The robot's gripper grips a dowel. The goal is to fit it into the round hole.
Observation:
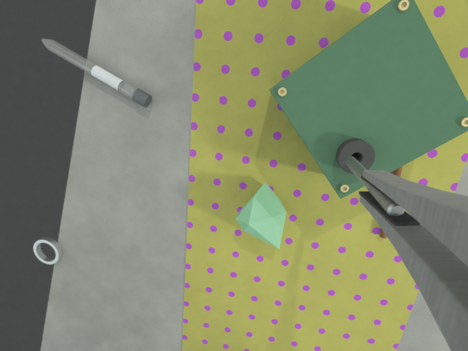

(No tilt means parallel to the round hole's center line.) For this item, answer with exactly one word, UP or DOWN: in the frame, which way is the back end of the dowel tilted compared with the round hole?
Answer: DOWN

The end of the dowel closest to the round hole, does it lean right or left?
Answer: It leans left.

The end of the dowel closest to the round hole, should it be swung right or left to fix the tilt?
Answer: It should be swung right.

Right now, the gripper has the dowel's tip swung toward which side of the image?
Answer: Left

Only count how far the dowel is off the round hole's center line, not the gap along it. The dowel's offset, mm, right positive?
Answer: -4.7 mm

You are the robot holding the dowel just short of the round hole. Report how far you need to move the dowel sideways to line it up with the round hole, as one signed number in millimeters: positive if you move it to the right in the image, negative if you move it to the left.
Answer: +4.7 mm
